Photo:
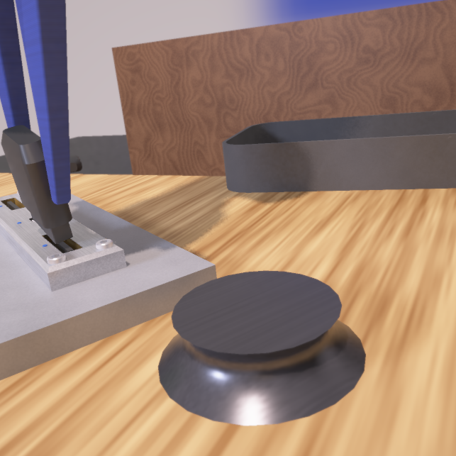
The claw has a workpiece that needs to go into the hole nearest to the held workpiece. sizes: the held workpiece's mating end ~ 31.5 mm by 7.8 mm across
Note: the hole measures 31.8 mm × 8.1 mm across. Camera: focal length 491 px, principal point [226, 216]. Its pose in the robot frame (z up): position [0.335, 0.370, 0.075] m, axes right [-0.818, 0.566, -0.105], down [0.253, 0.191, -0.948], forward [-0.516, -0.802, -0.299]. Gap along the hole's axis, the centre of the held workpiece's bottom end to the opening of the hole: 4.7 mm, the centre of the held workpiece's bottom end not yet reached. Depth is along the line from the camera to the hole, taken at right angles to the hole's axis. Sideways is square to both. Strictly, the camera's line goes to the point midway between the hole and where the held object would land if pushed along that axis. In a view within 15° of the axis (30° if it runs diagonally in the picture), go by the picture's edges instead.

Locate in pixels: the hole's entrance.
[61, 241]
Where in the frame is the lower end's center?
[51, 227]
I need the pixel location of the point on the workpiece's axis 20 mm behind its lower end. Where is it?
[38, 186]
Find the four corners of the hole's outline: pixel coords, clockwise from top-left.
[41, 235], [59, 230], [82, 247], [63, 253]
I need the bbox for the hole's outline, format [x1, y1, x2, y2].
[41, 230, 82, 253]
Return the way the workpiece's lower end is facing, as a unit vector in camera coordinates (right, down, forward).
[0.10, 0.86, 0.50]
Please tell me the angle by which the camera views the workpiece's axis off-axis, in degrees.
63
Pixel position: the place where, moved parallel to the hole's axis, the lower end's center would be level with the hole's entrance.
[54, 237]
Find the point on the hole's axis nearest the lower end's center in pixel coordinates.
[58, 231]
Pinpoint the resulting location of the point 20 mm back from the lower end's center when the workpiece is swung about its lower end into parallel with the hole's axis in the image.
[41, 182]
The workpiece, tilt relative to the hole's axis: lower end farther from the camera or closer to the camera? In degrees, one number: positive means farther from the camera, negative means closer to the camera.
12
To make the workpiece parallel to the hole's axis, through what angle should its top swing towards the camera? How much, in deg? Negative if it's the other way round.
-12
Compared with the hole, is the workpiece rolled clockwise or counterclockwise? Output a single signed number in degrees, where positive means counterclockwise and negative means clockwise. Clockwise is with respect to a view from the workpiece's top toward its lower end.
1
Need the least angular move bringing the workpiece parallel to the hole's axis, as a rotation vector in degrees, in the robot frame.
[10, -7, 0]
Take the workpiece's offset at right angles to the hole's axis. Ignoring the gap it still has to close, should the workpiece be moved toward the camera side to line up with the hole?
Yes
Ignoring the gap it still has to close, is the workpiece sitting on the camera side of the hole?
No
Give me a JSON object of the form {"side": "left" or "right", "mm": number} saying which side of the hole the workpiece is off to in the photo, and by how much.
{"side": "left", "mm": 2}
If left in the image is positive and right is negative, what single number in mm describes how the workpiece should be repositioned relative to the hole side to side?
-2 mm
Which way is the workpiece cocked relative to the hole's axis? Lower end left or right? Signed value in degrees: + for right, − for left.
5
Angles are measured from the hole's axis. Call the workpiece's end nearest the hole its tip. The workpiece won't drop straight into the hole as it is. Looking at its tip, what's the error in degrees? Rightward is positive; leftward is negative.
+5°
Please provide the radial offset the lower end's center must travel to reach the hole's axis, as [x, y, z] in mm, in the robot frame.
[-0.6, 8.6, 0.0]
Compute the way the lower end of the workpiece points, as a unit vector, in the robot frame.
[-0.12, -0.18, -0.98]
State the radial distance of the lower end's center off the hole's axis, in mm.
9
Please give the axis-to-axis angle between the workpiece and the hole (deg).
12
